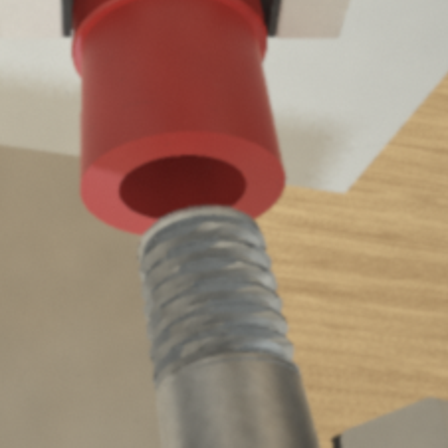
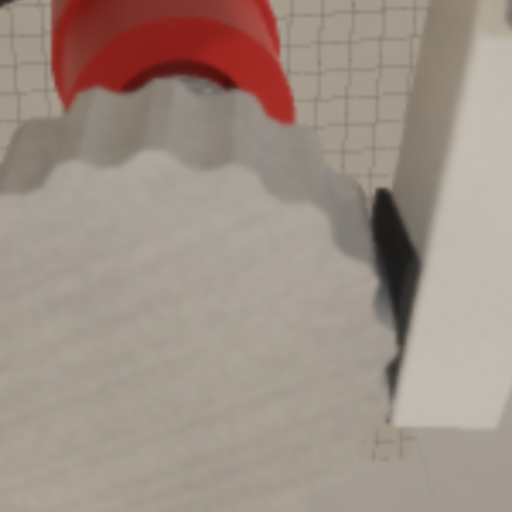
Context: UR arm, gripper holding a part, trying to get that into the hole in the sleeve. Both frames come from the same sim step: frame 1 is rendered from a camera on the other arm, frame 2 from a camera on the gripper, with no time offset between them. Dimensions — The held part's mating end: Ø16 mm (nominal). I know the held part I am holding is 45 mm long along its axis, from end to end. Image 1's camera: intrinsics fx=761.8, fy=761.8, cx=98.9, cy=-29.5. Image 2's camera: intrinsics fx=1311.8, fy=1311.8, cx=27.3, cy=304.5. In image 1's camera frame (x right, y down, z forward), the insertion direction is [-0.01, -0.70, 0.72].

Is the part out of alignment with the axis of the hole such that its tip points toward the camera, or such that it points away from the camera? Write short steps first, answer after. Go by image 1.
Tip at [199, 240]
20 mm back along its center line: [233, 412]
If it were straight, that would be at [218, 421]
The difference has a component of 6.3 px toward the camera
At about 2.92 px/mm, that's 6.3 / 2.92 = 2.2 mm
Its rear end leans asin(2.2 / 20) = 6° that way, so its tip points away from the camera
Final answer: away

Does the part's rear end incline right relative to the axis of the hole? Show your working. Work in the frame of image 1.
Tip at [199, 240]
20 mm back along its center line: [233, 412]
If it were straight, that would be at [218, 421]
The difference has a component of 15.0 px right
At about 9.65 px/mm, that's 15.0 / 9.65 = 1.6 mm
Its rear end leans asin(1.6 / 20) = 5° that way, so its tip points left
Final answer: yes
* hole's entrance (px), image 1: [182, 189]
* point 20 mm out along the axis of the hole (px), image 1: [197, 352]
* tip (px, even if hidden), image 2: [181, 140]
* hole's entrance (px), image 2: [178, 128]
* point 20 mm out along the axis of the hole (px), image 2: [194, 208]
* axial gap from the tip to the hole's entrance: 6.8 mm
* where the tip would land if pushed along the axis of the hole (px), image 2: [176, 115]
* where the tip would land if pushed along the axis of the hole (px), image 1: [193, 191]
